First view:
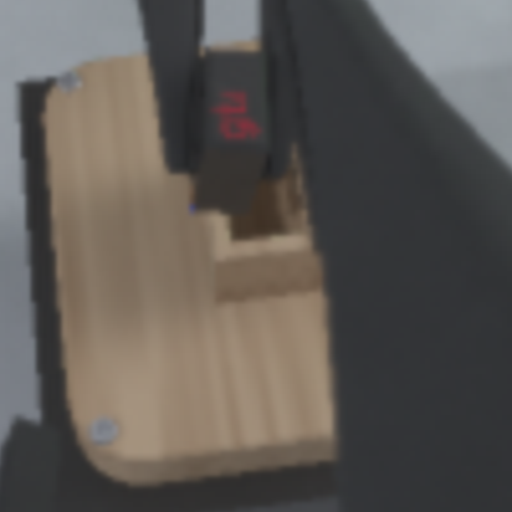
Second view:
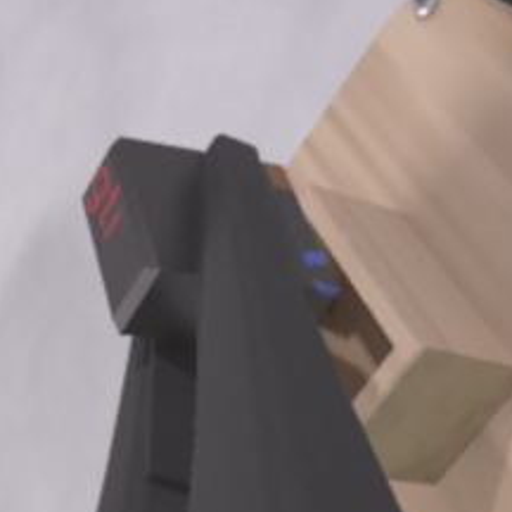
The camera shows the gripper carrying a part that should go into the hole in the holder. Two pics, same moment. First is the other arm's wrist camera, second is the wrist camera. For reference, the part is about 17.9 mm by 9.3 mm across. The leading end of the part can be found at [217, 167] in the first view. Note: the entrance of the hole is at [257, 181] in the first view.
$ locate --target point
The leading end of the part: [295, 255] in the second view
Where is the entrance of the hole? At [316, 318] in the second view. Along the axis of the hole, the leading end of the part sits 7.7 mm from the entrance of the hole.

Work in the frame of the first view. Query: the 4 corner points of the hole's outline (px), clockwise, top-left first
[213, 133], [282, 124], [304, 230], [231, 240]
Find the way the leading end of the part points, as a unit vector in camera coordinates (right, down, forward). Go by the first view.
[-0.09, 0.53, 0.85]
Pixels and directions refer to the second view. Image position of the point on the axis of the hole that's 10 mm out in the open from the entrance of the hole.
[248, 303]
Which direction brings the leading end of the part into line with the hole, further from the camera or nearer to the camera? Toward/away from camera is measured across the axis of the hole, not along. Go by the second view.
further
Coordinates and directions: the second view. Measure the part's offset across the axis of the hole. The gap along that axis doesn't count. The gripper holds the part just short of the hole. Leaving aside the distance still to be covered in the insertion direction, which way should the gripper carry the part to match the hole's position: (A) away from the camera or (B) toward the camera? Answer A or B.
A
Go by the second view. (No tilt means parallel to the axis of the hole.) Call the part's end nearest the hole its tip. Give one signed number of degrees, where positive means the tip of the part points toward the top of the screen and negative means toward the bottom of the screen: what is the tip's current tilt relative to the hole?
6
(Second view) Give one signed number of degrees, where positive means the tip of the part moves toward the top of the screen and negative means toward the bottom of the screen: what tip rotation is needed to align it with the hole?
-6
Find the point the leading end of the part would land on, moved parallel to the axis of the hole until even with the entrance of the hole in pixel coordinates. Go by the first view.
[217, 190]
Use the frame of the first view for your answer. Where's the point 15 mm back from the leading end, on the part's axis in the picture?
[230, 119]
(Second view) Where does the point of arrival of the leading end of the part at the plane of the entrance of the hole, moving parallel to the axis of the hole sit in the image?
[346, 269]
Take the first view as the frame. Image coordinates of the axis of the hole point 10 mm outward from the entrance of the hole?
[258, 150]
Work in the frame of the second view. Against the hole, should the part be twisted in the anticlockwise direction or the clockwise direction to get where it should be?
anticlockwise
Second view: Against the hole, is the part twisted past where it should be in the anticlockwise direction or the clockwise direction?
clockwise
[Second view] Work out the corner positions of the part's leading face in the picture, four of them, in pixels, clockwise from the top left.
[288, 179], [338, 290], [303, 337], [258, 224]
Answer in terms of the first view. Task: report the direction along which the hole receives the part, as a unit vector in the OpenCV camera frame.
[0.05, 0.54, 0.84]
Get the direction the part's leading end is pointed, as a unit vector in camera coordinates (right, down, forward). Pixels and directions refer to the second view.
[0.86, 0.18, 0.47]
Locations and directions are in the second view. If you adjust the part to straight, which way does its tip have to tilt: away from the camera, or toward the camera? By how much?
Away from the camera, 6 degrees
